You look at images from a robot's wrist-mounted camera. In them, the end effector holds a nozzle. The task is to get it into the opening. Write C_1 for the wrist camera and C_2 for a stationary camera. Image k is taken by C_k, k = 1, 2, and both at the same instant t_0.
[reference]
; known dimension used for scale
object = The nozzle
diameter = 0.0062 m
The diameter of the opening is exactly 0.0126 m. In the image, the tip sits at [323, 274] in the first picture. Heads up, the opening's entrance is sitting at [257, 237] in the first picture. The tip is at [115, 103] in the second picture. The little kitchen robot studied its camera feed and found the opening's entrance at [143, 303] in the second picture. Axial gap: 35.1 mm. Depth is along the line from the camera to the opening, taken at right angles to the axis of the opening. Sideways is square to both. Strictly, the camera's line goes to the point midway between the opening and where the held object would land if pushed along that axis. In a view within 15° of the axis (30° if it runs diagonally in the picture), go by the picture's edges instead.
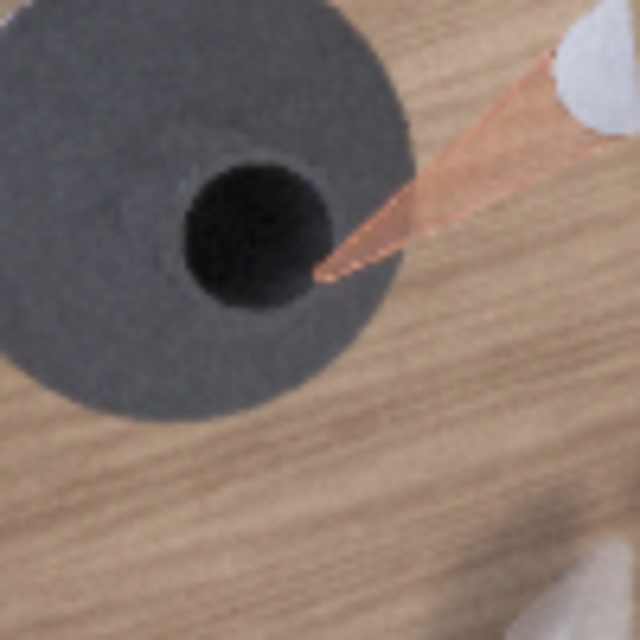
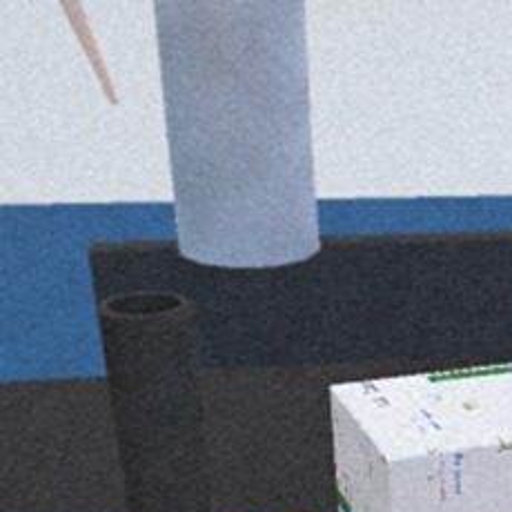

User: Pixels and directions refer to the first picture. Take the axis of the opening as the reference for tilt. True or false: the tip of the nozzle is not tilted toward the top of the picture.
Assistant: True
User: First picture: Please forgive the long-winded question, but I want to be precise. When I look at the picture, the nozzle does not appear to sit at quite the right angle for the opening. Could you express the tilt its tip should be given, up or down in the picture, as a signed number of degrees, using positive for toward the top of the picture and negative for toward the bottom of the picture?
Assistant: +16°
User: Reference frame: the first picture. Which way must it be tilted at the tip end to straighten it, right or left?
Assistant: right
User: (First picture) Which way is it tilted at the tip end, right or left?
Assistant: left
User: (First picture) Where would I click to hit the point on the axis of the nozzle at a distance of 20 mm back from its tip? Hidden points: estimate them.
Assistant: [420, 208]
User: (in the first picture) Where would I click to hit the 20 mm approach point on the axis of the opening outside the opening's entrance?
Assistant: [290, 257]
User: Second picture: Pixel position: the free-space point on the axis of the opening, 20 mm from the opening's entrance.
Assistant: [128, 193]
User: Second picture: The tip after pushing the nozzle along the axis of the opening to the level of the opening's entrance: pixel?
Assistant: [142, 304]
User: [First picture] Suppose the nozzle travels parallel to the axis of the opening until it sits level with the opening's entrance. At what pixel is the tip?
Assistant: [258, 235]
